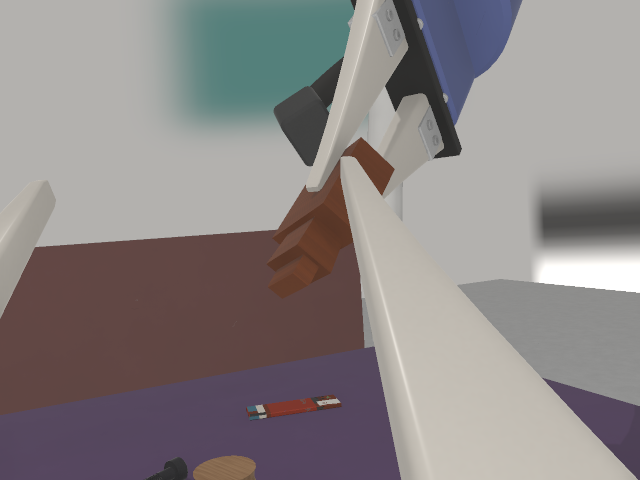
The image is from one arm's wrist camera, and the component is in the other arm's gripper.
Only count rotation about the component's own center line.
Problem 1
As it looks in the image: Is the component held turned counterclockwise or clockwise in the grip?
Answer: counterclockwise
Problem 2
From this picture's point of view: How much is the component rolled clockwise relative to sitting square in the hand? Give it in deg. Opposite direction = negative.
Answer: -25
